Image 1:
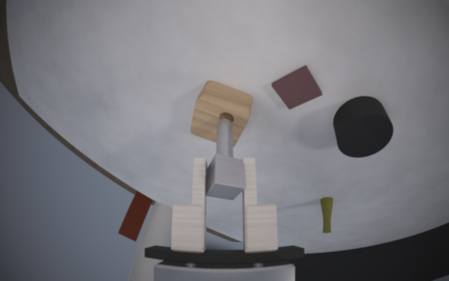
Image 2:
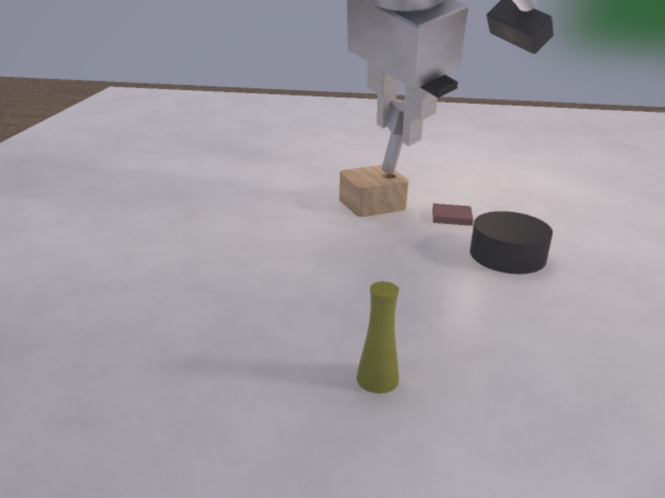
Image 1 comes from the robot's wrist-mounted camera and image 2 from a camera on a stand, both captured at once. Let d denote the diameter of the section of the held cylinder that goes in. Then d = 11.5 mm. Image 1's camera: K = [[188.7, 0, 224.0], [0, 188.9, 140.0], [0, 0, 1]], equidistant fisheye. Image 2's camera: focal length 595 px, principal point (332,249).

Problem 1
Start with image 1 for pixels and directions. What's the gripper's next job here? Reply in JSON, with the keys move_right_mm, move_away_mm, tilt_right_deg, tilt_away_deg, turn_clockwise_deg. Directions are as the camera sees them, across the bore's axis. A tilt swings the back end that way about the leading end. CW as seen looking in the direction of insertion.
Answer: {"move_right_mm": -0.2, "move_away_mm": -1.7, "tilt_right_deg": -13, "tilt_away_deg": 5, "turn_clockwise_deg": 0}
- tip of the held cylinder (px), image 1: (224,124)
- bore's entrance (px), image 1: (226,118)
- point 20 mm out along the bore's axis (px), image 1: (220,137)
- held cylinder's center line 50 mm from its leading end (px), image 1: (224,182)
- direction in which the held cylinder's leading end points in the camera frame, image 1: [0.00, -0.75, 0.66]
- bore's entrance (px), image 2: (389,176)
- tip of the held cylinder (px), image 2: (387,170)
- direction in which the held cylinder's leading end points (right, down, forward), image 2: [-0.19, 0.78, 0.59]
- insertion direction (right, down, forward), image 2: [-0.02, 0.88, 0.47]
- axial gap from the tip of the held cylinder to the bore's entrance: 6 mm
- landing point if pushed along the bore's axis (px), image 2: (387,176)
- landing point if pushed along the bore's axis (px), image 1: (226,119)

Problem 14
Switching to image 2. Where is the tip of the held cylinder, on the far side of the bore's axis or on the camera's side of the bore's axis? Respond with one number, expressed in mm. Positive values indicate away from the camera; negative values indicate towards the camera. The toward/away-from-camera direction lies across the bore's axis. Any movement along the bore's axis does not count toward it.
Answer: -1

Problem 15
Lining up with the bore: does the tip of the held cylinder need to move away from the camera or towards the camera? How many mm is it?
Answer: away, 1 mm
